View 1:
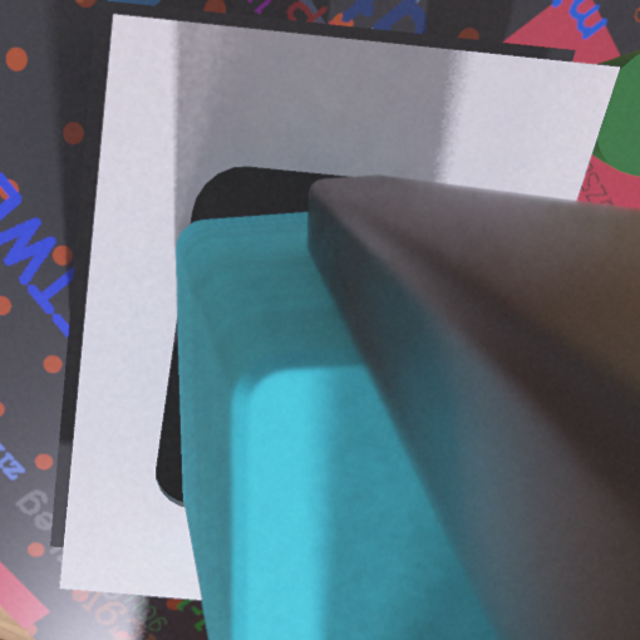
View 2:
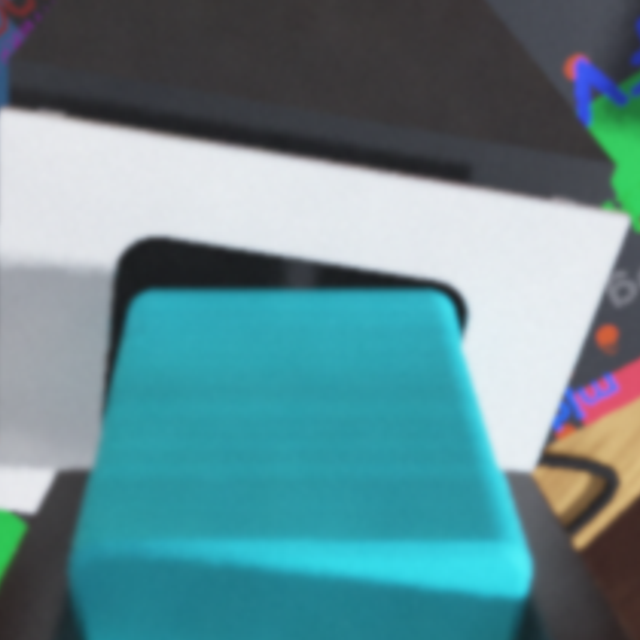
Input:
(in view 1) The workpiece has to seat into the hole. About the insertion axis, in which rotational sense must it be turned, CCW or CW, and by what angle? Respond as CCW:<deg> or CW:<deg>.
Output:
CW:10
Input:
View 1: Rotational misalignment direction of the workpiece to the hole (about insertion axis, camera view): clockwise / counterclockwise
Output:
counterclockwise
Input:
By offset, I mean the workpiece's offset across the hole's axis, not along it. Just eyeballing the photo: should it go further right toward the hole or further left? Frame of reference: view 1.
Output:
It should go further right.
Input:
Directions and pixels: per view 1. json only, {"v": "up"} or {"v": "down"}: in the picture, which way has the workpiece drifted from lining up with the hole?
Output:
{"v": "down"}
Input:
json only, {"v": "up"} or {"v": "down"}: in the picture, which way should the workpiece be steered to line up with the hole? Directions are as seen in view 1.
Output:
{"v": "up"}
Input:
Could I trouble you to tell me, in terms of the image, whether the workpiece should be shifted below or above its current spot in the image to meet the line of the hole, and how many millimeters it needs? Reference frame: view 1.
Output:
Above, 1 mm
